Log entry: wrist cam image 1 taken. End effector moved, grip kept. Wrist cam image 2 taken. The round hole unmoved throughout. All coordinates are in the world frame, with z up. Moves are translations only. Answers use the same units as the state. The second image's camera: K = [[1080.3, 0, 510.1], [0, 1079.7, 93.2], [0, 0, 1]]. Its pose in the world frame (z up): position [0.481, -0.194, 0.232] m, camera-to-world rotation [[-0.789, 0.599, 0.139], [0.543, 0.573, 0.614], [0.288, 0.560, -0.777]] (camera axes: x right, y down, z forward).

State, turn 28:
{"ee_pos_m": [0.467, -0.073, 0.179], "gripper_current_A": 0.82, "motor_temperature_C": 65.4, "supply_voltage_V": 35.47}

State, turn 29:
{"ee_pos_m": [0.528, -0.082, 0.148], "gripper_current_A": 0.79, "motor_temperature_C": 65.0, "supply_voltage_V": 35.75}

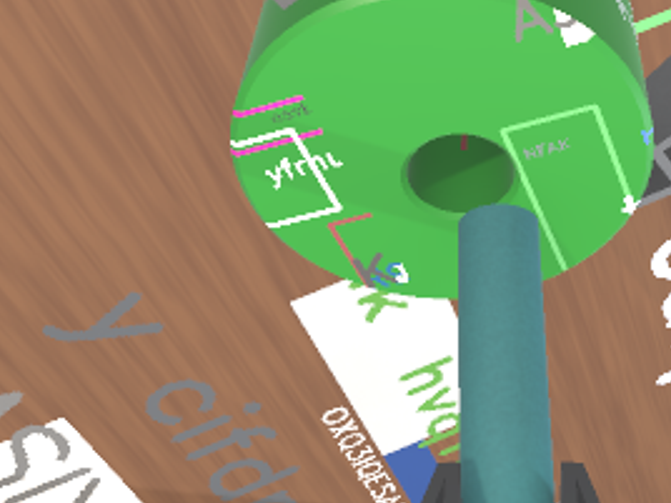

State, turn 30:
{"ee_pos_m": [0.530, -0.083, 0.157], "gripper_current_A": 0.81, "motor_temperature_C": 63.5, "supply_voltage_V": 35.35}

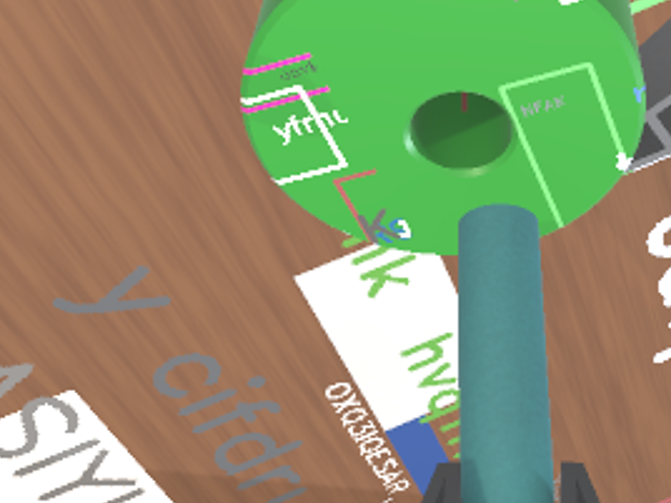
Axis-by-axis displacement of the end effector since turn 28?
[0.063, -0.010, -0.022]
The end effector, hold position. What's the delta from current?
[0.000, 0.000, 0.000]
